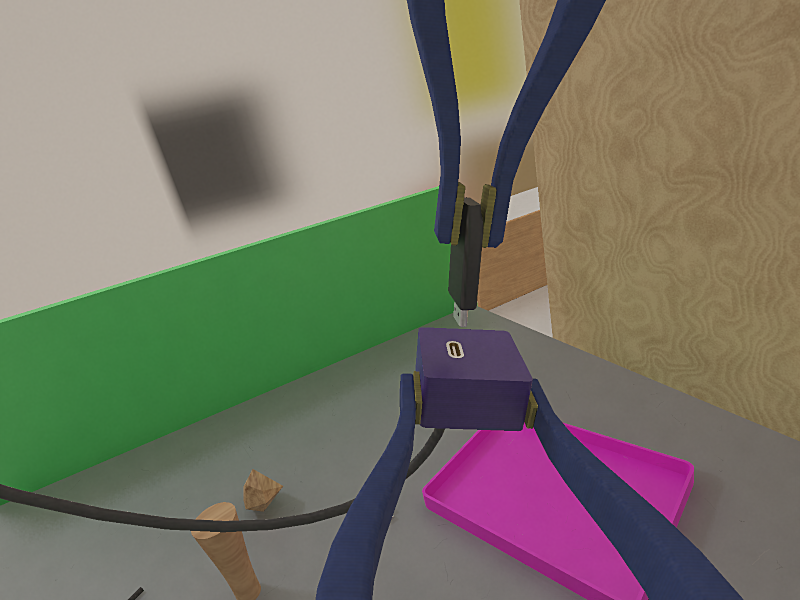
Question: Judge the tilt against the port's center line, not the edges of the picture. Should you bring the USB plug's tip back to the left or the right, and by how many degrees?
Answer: The left, 2°
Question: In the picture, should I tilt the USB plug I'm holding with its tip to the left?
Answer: Yes
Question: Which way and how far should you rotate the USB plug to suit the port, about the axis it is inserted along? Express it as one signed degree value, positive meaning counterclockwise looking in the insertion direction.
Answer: -8°
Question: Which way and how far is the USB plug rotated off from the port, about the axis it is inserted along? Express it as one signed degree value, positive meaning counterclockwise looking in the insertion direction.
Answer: +8°
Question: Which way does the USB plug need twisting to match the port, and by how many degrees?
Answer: Clockwise, 8°
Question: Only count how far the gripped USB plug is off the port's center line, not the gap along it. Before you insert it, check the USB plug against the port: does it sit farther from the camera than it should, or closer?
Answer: Closer
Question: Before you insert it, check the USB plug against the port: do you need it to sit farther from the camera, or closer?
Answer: Farther
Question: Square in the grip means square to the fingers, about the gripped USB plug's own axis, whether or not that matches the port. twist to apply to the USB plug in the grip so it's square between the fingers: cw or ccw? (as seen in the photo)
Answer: cw
